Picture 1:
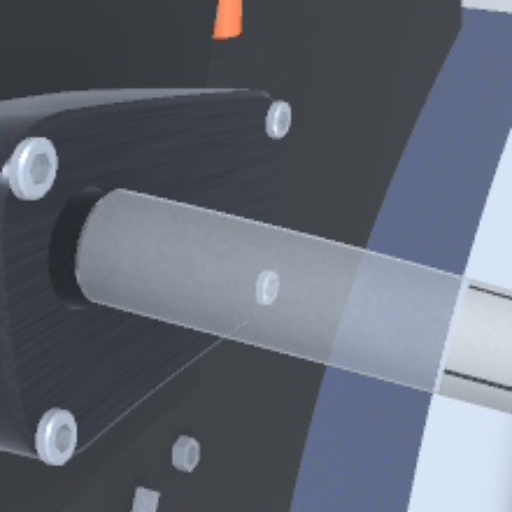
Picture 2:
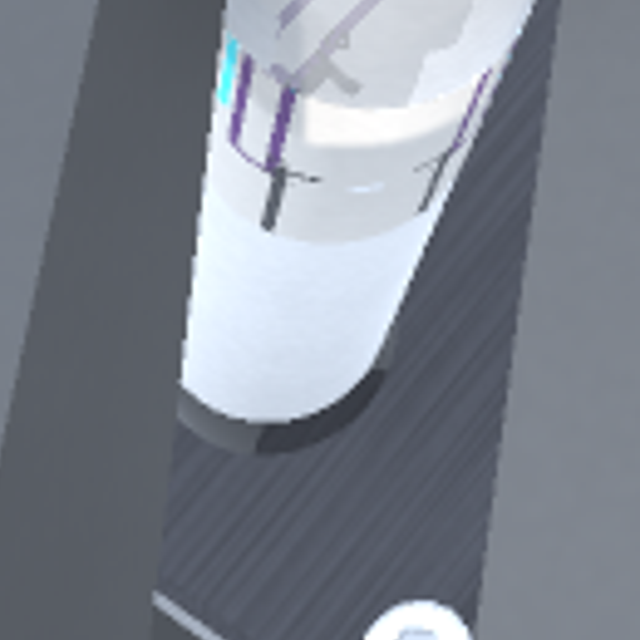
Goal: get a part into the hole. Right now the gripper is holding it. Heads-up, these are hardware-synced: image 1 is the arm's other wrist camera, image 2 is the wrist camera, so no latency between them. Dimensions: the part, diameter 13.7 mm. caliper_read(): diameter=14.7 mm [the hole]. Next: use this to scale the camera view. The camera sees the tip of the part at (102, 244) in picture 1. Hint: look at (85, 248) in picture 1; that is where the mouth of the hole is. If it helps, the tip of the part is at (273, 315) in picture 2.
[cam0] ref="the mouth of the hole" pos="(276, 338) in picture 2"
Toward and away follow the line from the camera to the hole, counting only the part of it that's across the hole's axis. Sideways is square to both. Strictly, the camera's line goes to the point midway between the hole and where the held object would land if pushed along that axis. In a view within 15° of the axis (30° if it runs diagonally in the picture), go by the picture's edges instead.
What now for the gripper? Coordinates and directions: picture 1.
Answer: Swing the part's rear end 7.1 degrees up in the image and 8.3 degrees closer to the camera, pivoting on its tip. Move the part 0.7 mm down in the image and 0.6 mm closer to the camera. Then slide it straight in.
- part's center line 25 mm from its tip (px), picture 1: (274, 288)
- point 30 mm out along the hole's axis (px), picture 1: (286, 268)
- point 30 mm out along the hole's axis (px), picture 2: (202, 216)
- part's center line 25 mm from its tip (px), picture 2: (301, 218)
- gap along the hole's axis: 2.3 mm
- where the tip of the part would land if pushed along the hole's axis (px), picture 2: (278, 323)
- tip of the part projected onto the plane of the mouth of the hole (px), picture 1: (89, 243)
